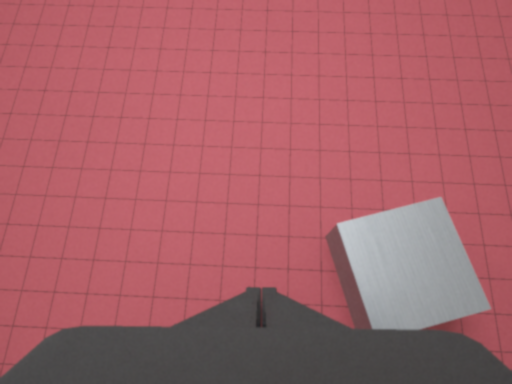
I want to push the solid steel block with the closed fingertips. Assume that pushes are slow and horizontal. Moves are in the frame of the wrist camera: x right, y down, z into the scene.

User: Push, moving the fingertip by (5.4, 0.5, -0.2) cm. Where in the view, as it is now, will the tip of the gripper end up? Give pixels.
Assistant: (398, 319)

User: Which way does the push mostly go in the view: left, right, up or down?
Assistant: right

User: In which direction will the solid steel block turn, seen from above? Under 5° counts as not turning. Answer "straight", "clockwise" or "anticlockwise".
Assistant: anticlockwise

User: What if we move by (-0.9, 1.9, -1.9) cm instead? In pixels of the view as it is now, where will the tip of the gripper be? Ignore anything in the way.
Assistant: (234, 378)

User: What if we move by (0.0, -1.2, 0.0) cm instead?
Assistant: (261, 275)
